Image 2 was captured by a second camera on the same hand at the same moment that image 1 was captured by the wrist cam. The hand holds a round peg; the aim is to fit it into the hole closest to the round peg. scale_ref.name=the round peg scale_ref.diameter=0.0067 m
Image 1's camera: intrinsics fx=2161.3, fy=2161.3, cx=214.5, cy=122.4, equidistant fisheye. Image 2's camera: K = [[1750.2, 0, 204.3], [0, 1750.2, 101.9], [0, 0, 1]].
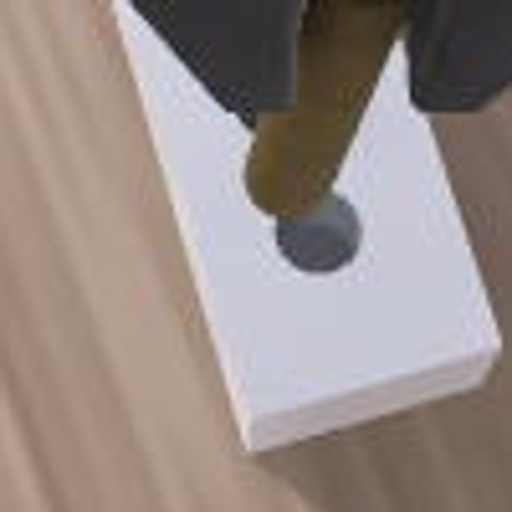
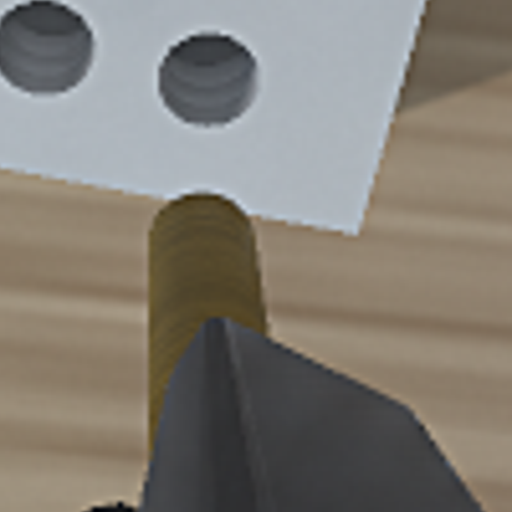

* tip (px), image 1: (288, 176)
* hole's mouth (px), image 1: (318, 231)
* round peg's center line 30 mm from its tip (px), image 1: (345, 20)
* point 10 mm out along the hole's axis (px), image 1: (324, 197)
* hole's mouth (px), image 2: (208, 80)
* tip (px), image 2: (201, 242)
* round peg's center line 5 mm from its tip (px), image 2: (204, 276)
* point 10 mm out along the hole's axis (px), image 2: (211, 141)
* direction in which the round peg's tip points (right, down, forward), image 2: [-0.03, -0.33, 0.94]
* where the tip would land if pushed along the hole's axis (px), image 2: (197, 119)
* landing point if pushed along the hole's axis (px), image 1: (281, 240)
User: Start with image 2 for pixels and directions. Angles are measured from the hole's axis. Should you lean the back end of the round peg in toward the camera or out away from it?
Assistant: away
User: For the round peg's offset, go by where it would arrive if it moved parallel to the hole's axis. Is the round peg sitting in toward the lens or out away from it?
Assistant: out
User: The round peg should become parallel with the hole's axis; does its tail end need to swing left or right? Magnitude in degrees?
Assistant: left, 1 deg
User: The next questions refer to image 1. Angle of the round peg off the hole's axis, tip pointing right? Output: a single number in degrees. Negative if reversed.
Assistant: -5
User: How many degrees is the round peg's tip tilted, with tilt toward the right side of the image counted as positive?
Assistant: -5°
